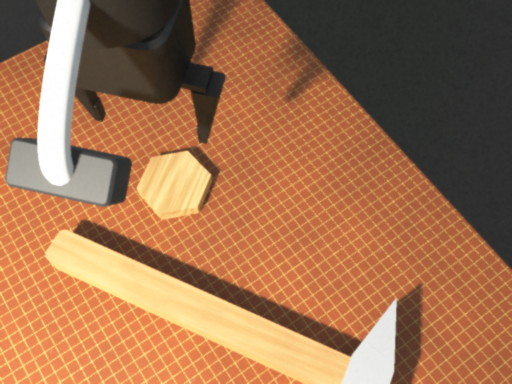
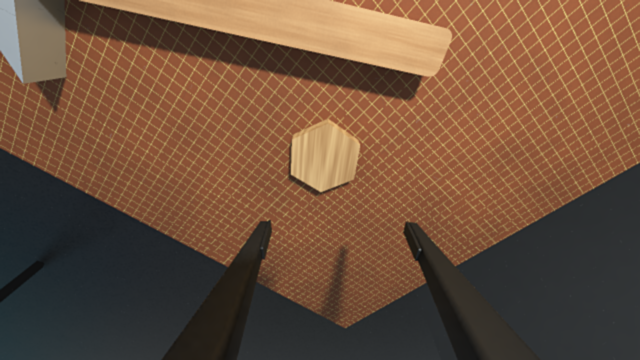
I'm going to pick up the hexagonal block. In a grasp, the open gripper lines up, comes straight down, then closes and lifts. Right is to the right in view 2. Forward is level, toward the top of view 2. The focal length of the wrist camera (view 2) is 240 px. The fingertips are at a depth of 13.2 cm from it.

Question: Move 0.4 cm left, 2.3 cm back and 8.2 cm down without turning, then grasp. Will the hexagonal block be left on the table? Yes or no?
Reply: Yes

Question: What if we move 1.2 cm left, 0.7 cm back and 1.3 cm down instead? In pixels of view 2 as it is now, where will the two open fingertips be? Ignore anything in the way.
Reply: [256, 220] and [375, 221]

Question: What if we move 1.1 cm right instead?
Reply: [291, 225] and [424, 226]

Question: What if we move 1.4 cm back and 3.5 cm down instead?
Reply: [282, 207] and [385, 208]

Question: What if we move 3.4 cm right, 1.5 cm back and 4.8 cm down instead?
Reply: [330, 198] and [427, 199]
